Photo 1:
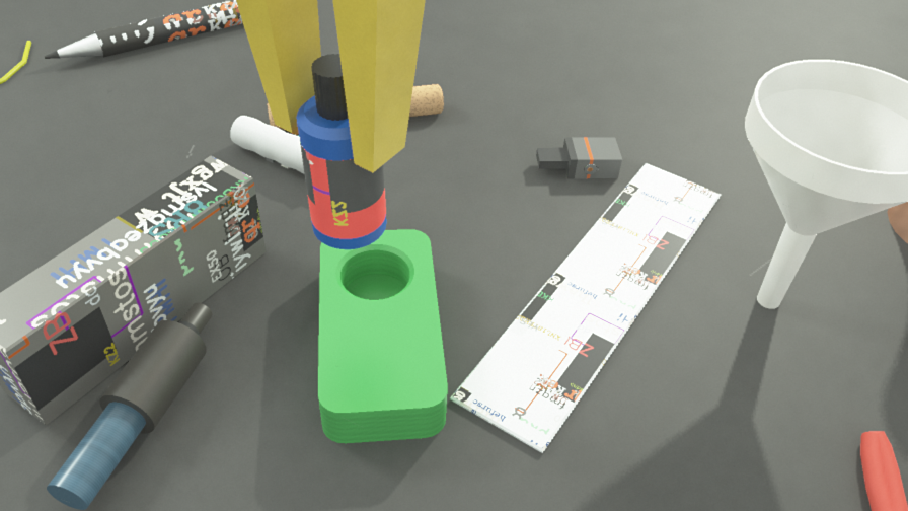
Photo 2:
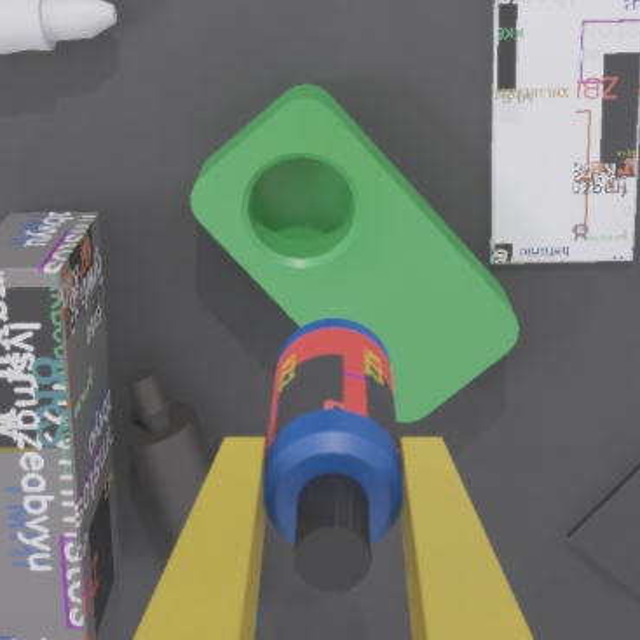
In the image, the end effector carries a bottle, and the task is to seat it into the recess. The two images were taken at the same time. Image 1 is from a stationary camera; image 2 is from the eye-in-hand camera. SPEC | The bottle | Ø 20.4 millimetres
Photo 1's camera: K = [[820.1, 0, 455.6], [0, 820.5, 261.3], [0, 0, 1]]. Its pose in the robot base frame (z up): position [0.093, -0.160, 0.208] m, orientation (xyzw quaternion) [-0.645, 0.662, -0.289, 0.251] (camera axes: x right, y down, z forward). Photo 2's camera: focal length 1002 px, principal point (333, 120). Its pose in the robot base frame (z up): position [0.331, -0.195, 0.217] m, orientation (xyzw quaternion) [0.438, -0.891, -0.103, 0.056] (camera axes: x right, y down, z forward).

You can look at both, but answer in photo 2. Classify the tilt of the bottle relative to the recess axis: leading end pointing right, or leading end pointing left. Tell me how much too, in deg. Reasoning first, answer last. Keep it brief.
Leading end at (334, 364)
50 mm back along its center line: (332, 547)
If it were straight, that would be at (337, 540)
The difference has a component of 5.3 px left
At about 7.53 px/mm, that's 5.3 / 7.53 = 0.7 mm
Its tail end leans asin(0.7 / 50) = 1° that way, so its leading end points right
Final answer: right, 1°

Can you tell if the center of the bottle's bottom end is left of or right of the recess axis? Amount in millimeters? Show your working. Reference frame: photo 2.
Leading end at (334, 364), recess at (301, 211)
Gap along the axis ≈ 35.3 mm
Pushed straight in, it lands at (332, 287)
Its miss has a component of 32.6 px right
Scale that way ≈ 4.69 px/mm
Offset = 32.6 / 4.69 = 7.0 mm
Final answer: right, 7.0 mm

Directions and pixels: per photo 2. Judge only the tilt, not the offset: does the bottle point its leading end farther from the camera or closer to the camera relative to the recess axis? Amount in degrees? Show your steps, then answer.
If it were straight, the bottle would be seen about 27° from end-on
It's seen about 28° from end-on
Its tail end leans 28 - 27 = 1° farther from the camera, so its leading end points closer to the camera
Final answer: closer, 1°

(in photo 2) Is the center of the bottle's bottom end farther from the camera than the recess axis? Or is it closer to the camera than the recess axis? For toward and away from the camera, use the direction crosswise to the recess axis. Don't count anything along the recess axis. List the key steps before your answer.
Photo 2: leading end at (334, 364), recess at (301, 211)
Photo 1: leading end at (350, 229), recess at (375, 271)
Let g be the gap along the axis, d the offset away from photo 2's camera, and s the offset to the right in photo 2
s ≈ 6.9 mm
In photo 2 it looks 27.3 mm out along the axis: 0.32 g + 0.95 d - 0.05 s = 27.3
In photo 1 it looks 12.1 mm out along the axis: 0.7 g - 0.53 d - 0.48 s = 12.1
Solving: g = 35.1 mm, d = 17.3 mm
Final answer: farther
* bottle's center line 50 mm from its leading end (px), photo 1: (334, 74)
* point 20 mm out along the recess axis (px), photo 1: (373, 226)
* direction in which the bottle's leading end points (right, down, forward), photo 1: [-0.02, 0.70, 0.71]
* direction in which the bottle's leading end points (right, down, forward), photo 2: [0.01, -0.25, 0.97]
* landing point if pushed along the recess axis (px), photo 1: (356, 312)

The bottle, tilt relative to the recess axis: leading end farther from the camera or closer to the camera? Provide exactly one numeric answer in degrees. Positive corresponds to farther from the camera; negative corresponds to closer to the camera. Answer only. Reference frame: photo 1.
0

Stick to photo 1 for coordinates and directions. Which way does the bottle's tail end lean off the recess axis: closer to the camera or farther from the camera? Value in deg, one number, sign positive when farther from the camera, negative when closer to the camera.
0

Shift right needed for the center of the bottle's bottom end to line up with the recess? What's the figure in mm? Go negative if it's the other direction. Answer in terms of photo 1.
6.8
